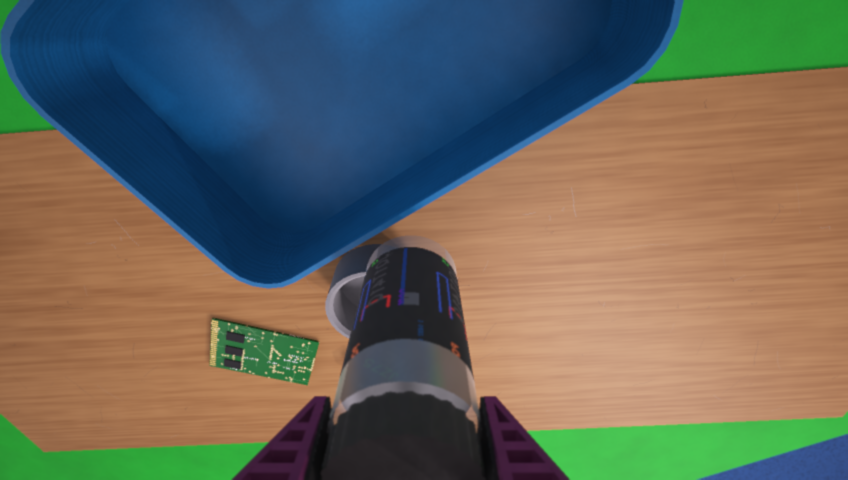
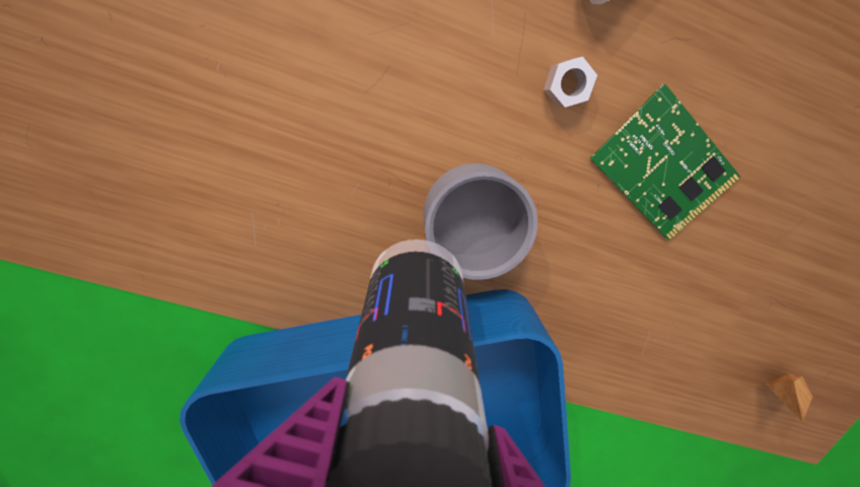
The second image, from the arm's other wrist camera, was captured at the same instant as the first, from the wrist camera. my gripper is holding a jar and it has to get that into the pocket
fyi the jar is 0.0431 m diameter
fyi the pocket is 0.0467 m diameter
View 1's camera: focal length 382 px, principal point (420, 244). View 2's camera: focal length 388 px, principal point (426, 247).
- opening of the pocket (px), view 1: (375, 311)
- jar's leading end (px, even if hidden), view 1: (411, 273)
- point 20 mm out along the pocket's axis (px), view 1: (371, 338)
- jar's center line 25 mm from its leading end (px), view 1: (410, 304)
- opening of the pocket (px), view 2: (481, 228)
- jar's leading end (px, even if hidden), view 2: (417, 278)
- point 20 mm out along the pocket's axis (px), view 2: (489, 242)
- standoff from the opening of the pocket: 8.4 mm
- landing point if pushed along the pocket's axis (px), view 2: (416, 271)
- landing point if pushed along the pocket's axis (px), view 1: (411, 263)

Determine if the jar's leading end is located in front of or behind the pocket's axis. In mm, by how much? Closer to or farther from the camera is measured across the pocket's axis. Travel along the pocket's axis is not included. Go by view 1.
34.5 mm in front

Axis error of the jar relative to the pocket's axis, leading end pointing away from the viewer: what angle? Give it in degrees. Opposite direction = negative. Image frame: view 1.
6

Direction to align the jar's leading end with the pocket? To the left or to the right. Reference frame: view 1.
left

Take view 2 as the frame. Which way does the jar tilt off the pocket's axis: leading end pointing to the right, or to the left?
right

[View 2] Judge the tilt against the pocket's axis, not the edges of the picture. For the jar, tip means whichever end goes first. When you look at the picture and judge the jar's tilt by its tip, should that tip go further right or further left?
The tip should go further left.

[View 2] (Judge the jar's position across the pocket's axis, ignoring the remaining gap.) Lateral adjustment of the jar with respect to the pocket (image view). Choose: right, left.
Right

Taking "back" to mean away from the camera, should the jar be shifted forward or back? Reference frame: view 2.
forward
